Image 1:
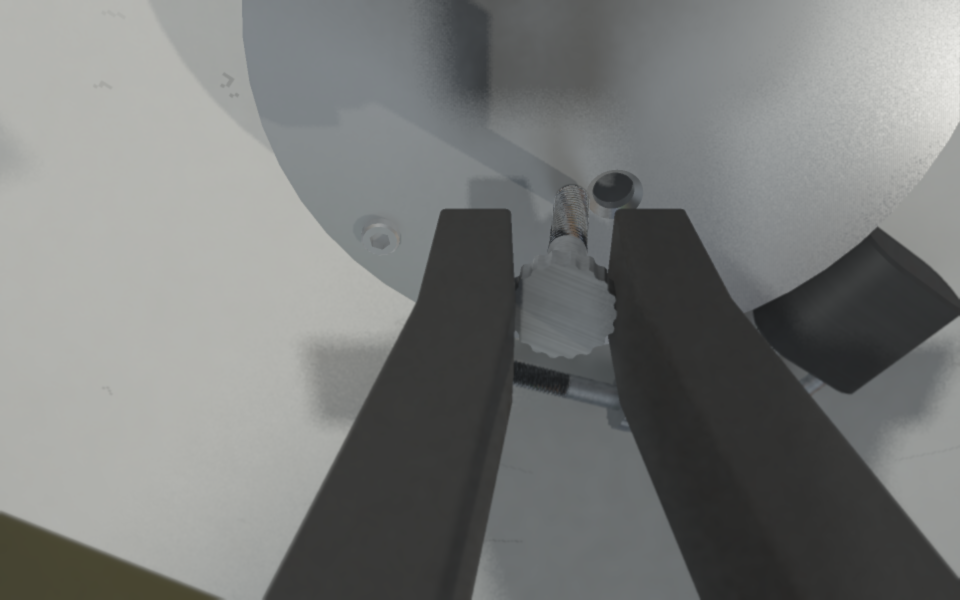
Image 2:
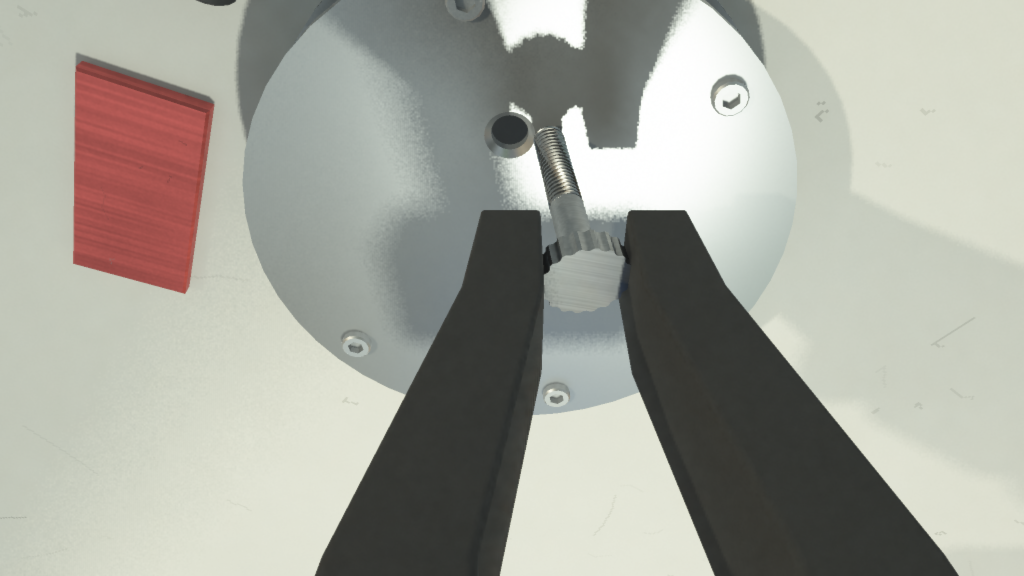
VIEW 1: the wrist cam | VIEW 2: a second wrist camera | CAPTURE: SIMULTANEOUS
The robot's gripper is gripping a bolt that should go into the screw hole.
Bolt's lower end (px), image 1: [571, 201]
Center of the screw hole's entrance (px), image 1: [614, 194]
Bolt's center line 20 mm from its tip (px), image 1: [567, 254]
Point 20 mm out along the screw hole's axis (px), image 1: [630, 264]
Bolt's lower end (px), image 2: [548, 138]
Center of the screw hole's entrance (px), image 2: [509, 135]
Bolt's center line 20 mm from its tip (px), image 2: [567, 208]
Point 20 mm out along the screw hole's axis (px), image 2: [509, 190]
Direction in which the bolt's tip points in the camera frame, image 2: [-0.13, -0.73, 0.67]
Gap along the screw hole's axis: 2 mm
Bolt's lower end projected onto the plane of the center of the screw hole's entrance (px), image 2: [548, 134]
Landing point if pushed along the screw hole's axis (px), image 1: [571, 196]
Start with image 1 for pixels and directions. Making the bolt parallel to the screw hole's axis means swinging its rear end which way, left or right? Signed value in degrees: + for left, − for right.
-4.9
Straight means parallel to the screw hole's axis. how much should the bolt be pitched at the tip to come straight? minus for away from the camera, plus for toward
+10.3°
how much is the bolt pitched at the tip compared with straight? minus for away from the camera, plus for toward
-10.3°
